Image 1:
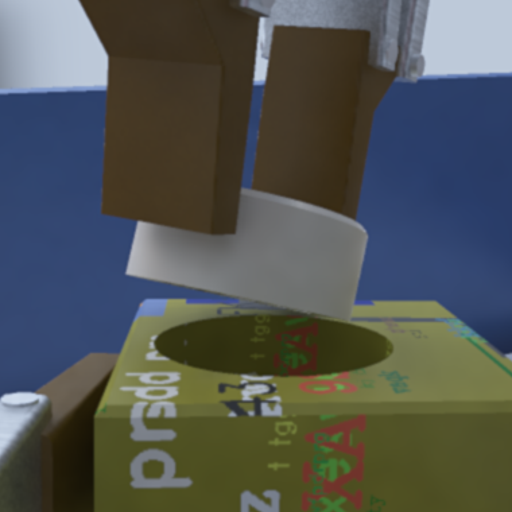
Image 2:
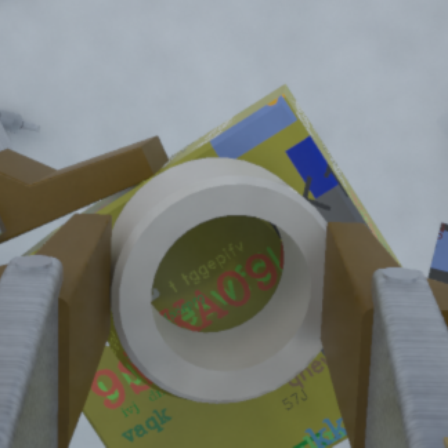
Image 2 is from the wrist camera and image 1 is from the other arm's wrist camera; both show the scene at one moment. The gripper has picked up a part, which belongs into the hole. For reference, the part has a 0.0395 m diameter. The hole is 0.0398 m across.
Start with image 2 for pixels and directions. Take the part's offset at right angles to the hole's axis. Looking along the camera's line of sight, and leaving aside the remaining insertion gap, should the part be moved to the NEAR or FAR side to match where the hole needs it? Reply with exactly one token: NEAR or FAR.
FAR

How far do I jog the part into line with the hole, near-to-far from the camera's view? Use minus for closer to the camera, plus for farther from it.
+9.6 mm

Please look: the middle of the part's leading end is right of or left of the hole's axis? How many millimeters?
0.2 mm right

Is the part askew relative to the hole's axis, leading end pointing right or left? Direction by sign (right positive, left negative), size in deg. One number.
-16

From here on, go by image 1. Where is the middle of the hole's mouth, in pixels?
[275, 341]

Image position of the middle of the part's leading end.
[239, 298]

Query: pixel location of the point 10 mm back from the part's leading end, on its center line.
[251, 242]

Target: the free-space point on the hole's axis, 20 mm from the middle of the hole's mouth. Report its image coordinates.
[278, 222]

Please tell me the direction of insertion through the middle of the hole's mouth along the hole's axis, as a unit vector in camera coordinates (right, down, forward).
[-0.04, 0.99, 0.15]

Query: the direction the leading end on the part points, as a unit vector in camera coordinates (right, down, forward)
[-0.21, 0.97, -0.09]

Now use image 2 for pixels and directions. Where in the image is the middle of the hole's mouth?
[198, 300]

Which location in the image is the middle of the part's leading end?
[213, 262]

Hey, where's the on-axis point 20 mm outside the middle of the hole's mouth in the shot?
[185, 337]

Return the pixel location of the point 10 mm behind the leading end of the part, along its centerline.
[224, 280]

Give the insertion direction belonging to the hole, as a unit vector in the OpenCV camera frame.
[0.07, -0.09, 0.99]

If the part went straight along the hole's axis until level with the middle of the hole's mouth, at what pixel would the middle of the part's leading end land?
[216, 255]

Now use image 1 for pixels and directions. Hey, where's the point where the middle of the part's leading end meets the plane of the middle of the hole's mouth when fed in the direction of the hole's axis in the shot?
[238, 330]
